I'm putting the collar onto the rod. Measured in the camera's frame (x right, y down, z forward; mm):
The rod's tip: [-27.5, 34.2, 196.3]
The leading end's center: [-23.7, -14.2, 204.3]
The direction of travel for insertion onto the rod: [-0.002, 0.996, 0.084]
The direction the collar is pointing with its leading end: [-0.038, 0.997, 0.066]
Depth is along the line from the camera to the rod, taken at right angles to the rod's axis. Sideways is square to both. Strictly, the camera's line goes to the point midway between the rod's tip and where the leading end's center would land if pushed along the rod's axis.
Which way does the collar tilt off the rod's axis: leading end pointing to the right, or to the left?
Left
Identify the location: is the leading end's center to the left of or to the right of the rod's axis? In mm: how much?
Right, 5.3 mm
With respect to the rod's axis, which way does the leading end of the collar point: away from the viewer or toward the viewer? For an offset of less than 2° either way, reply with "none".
none
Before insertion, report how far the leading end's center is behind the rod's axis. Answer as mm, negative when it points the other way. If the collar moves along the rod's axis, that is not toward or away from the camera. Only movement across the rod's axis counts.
11.5
